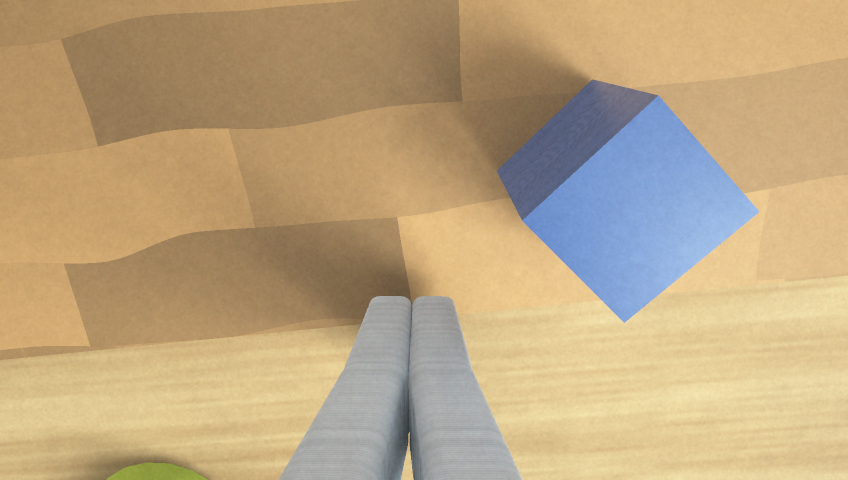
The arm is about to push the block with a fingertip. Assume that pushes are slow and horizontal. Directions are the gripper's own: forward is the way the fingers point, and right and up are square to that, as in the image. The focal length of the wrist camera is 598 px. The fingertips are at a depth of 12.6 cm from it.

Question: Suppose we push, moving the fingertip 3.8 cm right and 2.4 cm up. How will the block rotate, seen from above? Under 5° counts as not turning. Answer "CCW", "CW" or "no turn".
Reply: CCW

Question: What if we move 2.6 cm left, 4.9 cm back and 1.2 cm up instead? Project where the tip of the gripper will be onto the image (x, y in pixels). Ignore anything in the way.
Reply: [200, 433]

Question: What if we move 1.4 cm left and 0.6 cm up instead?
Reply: [343, 310]
